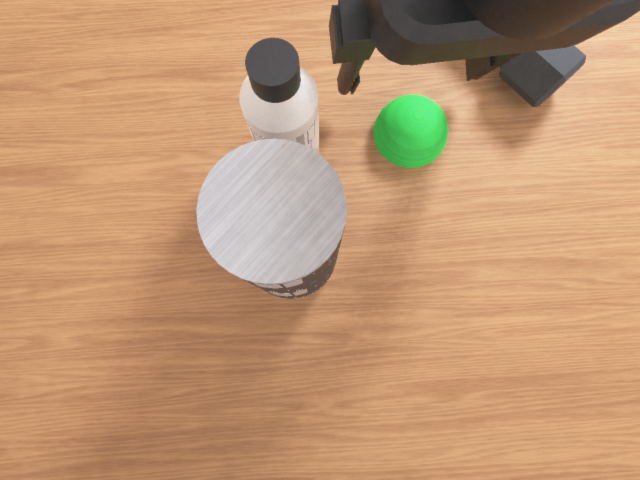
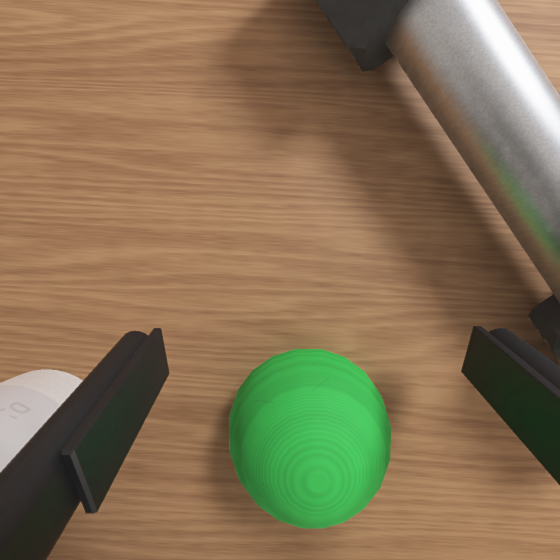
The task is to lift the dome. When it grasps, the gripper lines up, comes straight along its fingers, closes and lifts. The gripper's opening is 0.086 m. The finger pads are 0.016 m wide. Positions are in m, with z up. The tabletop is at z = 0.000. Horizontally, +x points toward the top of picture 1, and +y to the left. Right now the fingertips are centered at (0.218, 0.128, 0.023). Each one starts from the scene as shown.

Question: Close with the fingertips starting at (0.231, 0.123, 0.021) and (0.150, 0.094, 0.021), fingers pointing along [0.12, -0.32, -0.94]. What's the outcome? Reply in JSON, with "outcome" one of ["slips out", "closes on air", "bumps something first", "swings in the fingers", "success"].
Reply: {"outcome": "slips out"}

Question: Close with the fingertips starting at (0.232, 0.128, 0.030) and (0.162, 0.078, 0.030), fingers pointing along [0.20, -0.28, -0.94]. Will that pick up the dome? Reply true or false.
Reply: false
